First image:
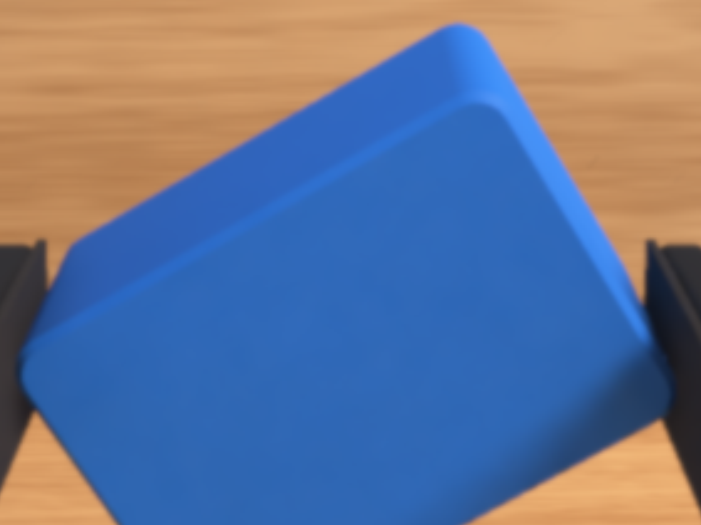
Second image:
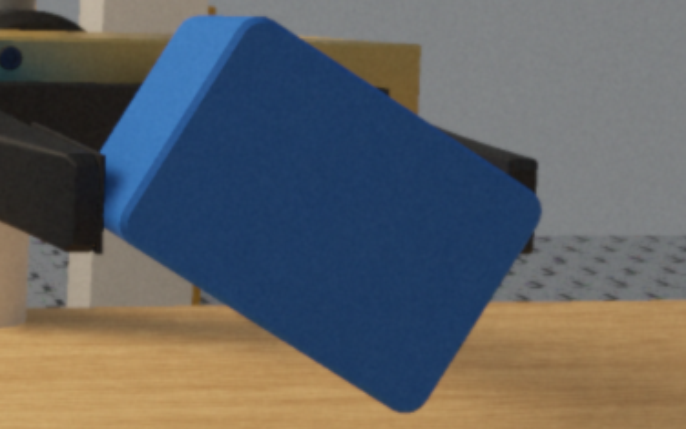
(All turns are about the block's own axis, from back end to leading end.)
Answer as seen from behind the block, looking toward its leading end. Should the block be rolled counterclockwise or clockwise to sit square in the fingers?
Clockwise

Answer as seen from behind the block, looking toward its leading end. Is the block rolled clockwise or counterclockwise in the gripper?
Counterclockwise
